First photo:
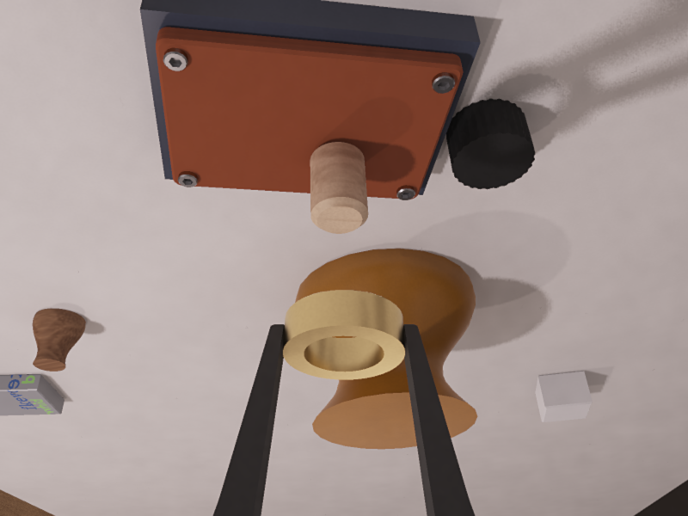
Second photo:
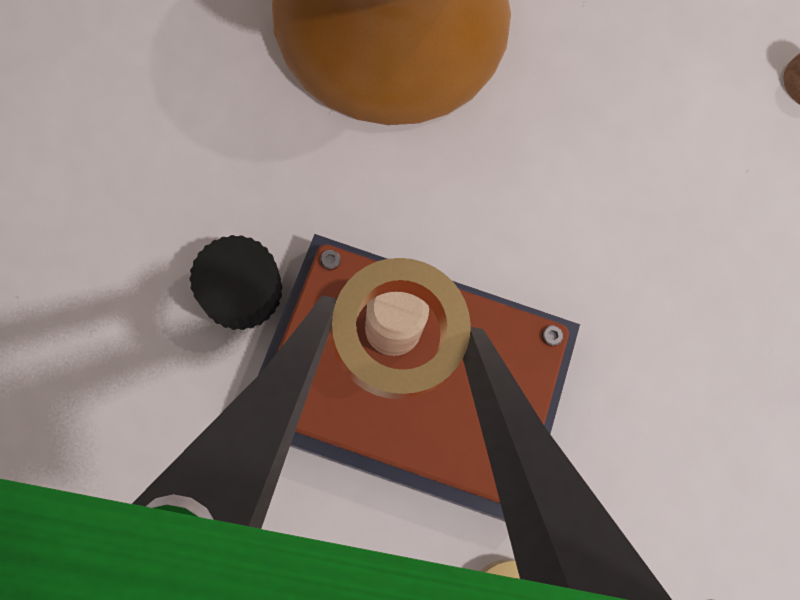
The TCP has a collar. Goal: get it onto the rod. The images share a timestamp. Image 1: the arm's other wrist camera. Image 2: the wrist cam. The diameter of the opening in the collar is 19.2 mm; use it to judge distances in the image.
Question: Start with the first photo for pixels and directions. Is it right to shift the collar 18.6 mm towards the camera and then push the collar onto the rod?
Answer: No. That move goes the wrong way. Tilt the collar's rear end 2.1 degrees right, pivoting on its leading end. Move the collar 18.6 mm away from the camera. Then push it straight on.
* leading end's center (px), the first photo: (343, 320)
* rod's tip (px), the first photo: (339, 220)
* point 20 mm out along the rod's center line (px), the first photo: (342, 274)
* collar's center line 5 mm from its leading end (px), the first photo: (343, 338)
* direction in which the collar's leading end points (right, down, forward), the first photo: [0.00, -0.82, 0.57]
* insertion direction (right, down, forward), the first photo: [-0.04, -0.83, 0.56]
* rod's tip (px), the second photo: (398, 307)
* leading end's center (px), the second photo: (397, 333)
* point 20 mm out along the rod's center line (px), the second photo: (403, 287)
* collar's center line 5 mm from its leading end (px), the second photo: (399, 328)
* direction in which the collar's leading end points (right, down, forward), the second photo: [-0.10, 0.25, 0.96]
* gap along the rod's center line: 45.2 mm
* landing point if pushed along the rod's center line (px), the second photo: (387, 370)
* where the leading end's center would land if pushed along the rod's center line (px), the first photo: (338, 181)
